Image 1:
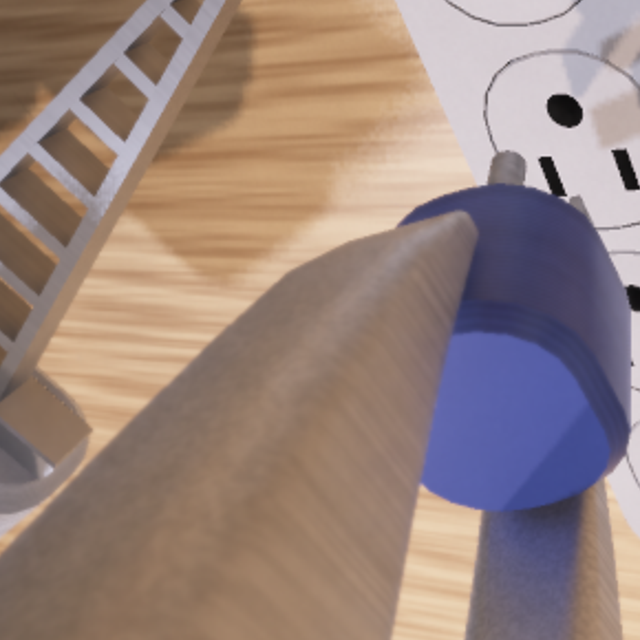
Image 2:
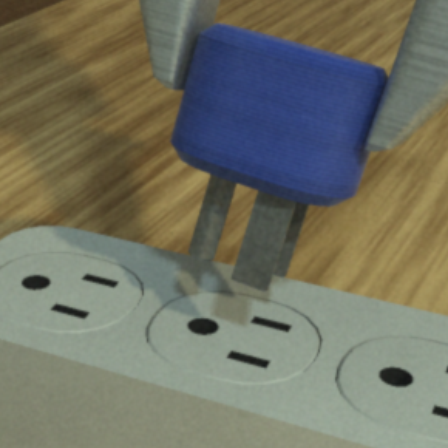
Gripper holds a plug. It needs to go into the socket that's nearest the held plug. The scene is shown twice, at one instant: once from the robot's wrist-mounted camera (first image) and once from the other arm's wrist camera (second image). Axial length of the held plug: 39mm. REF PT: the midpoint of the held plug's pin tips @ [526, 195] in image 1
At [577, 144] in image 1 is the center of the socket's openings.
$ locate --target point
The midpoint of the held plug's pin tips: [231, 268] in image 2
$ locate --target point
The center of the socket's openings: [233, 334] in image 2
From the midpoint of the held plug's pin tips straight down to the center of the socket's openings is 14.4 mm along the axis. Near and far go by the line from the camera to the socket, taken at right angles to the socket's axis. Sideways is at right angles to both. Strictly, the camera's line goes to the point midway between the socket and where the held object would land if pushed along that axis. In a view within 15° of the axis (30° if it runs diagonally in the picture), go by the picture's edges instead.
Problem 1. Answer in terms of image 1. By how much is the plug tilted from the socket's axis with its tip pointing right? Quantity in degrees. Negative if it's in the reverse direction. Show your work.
Tip at [526, 195]
30 mm back along its center line: [500, 362]
If it were straight, that would be at [414, 348]
The difference has a component of 78.0 px right
At about 9.03 px/mm, that's 78.0 / 9.03 = 8.6 mm
Its rear end leans asin(8.6 / 30) = 17° that way, so its tip points left
So: -17
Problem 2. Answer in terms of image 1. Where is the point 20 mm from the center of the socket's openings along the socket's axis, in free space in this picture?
[521, 223]
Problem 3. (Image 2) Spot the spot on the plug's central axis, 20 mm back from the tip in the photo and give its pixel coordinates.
[265, 158]
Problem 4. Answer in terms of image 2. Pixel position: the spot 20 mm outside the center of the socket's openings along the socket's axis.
[241, 237]
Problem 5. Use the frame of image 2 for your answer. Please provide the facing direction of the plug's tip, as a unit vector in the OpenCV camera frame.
[-0.25, 0.92, 0.31]
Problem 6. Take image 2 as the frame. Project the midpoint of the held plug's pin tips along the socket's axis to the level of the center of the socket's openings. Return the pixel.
[225, 337]
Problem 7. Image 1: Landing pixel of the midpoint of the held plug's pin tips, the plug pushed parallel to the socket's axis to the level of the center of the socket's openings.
[566, 141]
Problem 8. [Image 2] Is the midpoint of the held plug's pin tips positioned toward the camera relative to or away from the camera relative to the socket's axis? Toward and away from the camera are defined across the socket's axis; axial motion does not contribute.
toward
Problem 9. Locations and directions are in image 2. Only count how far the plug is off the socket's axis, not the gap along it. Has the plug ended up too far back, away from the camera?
No
